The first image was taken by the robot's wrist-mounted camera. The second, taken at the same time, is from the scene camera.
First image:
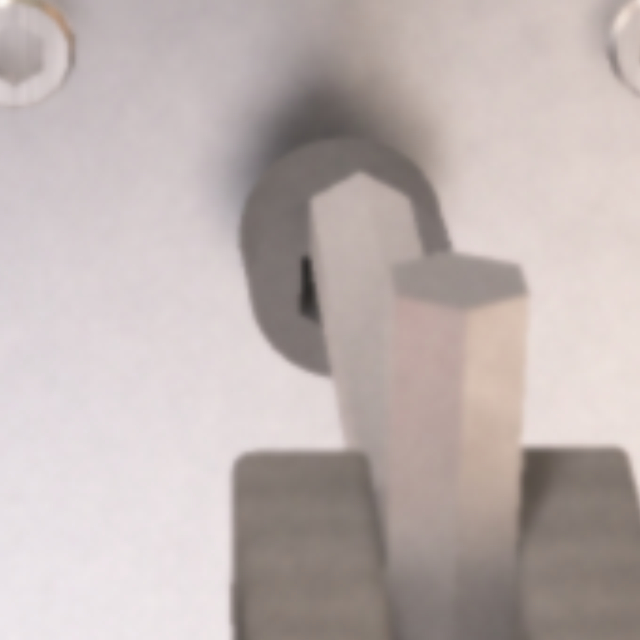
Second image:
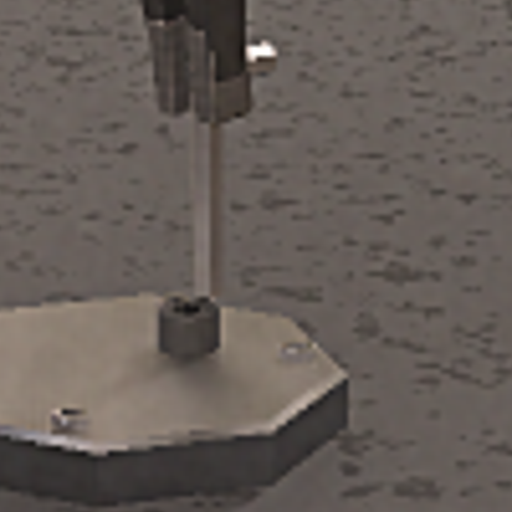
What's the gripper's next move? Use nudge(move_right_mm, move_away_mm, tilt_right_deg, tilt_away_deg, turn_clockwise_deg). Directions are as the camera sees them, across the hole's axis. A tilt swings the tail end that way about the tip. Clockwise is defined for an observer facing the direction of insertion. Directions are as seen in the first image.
nudge(-0.9, 3.6, 1, 1, 1)
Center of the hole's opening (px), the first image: (353, 285)
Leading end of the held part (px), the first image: (358, 221)
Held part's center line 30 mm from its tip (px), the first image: (426, 533)
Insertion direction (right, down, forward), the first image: [-0.03, -0.47, 0.88]
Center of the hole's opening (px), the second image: (188, 308)
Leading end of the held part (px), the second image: (206, 295)
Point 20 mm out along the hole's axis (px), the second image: (188, 184)
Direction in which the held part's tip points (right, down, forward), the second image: [-0.01, 0.99, 0.13]
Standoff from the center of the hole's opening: 1 mm
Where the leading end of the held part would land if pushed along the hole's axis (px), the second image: (206, 303)
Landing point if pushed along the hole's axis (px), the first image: (355, 210)
